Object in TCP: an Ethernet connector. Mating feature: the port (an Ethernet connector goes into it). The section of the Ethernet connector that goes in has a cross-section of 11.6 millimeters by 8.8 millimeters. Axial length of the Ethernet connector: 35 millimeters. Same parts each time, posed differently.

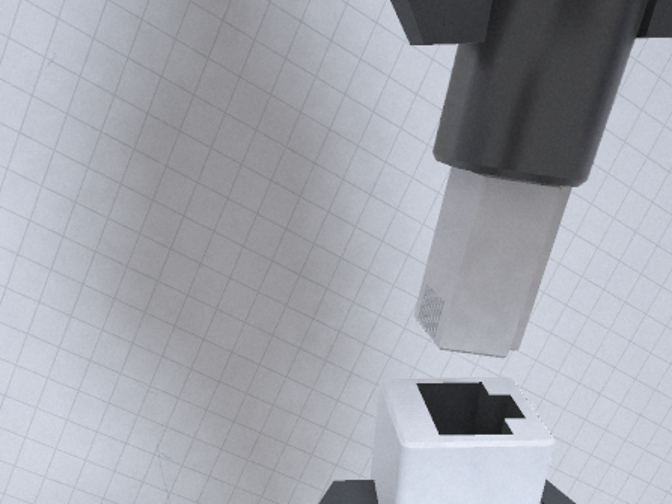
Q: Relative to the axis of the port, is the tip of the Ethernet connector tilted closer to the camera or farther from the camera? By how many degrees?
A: 8° closer
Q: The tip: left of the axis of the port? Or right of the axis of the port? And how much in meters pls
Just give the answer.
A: 0.002 m left
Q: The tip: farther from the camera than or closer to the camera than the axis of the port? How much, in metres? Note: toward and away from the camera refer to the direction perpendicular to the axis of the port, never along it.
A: 0.000 m

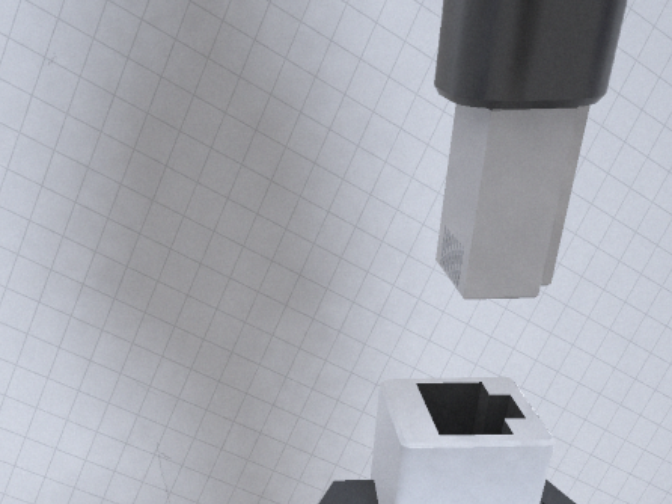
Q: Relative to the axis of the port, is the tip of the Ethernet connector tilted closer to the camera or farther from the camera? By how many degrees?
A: 0°
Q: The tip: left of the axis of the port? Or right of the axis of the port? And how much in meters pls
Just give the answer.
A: 0.000 m
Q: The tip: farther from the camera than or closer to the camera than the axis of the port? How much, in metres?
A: 0.000 m

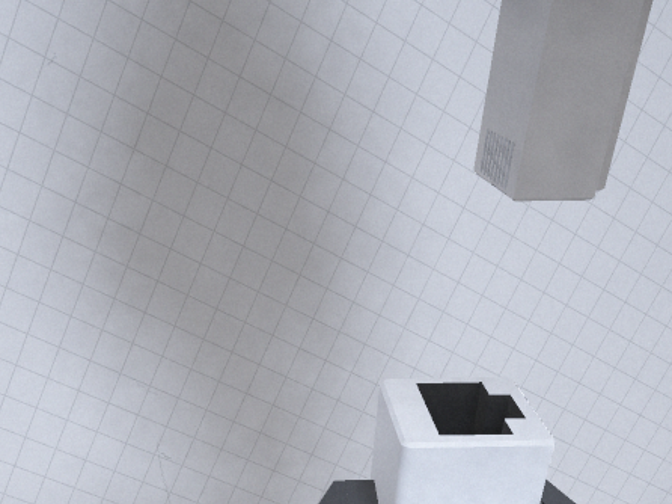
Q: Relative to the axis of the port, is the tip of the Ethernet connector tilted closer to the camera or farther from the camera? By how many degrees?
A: 0°
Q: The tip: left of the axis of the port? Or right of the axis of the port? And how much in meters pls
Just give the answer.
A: 0.003 m right
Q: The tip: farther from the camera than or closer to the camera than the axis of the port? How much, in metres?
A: 0.000 m
